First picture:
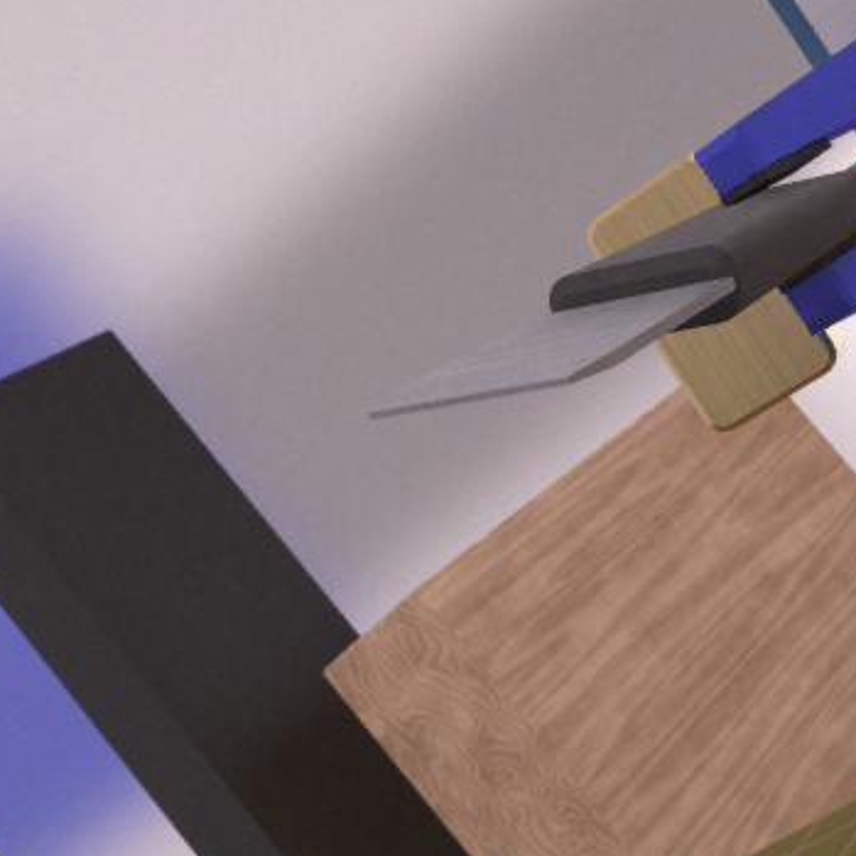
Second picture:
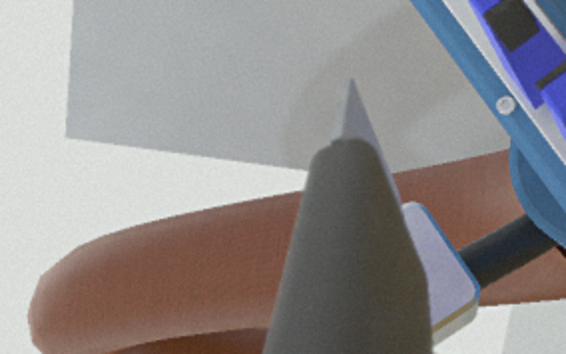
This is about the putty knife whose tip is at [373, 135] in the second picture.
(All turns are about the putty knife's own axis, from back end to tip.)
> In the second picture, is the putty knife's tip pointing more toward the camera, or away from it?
away

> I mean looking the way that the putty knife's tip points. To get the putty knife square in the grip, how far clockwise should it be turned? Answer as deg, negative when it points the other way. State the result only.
21.3
